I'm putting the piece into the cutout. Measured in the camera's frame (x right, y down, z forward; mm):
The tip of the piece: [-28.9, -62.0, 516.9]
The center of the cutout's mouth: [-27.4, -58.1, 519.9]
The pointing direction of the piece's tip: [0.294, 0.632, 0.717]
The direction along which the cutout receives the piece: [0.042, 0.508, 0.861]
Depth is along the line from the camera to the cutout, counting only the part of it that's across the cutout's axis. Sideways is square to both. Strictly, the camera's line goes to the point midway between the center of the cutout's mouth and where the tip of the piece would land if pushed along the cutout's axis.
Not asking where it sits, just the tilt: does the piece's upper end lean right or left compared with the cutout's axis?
left

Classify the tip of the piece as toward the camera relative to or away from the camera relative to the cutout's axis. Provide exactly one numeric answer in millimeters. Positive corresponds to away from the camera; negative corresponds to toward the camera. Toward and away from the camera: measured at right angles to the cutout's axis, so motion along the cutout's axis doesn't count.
2.0

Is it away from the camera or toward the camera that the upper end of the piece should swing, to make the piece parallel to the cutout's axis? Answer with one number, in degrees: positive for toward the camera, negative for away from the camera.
12.7
